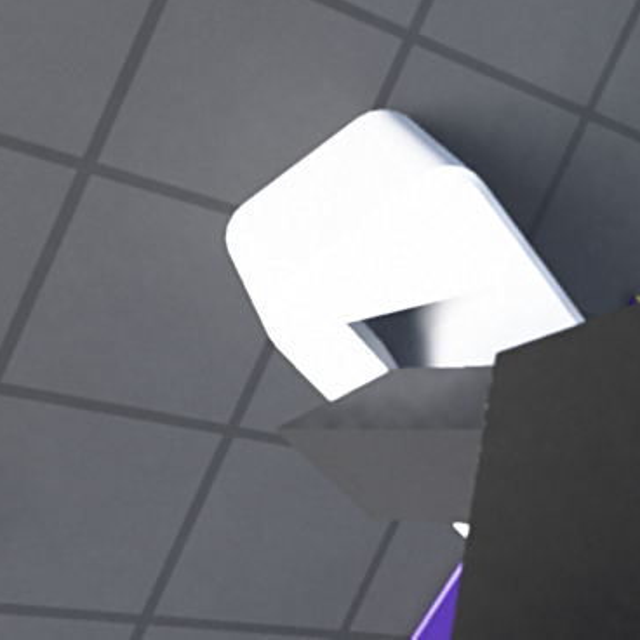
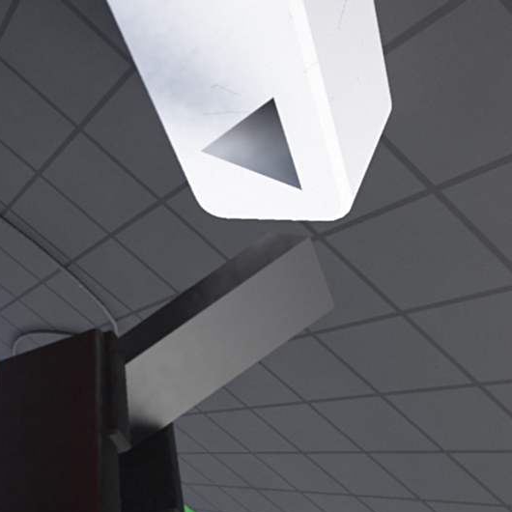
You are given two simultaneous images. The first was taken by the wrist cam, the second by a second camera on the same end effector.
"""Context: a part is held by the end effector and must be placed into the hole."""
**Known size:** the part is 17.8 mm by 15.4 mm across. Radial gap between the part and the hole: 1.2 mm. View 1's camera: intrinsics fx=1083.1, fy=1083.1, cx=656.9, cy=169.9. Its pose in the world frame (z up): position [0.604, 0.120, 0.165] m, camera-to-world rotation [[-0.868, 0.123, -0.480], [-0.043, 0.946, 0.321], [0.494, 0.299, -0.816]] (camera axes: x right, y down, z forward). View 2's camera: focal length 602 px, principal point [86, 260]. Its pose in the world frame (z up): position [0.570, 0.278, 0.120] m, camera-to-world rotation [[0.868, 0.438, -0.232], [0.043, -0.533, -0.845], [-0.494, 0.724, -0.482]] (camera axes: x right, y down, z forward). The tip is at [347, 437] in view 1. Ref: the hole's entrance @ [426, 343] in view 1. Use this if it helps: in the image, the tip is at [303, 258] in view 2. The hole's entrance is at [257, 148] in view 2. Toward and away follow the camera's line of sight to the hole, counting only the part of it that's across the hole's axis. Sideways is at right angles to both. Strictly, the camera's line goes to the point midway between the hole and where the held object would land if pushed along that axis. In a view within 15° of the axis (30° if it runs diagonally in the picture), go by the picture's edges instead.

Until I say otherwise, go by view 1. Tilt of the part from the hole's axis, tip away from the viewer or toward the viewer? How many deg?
8° away
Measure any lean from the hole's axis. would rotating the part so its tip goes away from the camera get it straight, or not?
no
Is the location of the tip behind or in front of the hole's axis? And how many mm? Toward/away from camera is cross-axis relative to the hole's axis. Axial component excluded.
7.2 mm in front
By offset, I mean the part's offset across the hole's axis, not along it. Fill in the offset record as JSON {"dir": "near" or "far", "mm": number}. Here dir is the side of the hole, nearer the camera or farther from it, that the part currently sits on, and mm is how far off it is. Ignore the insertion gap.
{"dir": "near", "mm": 7.2}
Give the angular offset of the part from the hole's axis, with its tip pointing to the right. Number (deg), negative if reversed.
-34
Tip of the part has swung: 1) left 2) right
1
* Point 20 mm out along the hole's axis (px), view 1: [477, 412]
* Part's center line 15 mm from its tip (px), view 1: [436, 438]
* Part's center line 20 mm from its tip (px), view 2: [208, 325]
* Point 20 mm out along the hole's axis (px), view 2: [216, 219]
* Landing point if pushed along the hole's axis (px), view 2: [336, 183]
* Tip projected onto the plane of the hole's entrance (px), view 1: [309, 364]
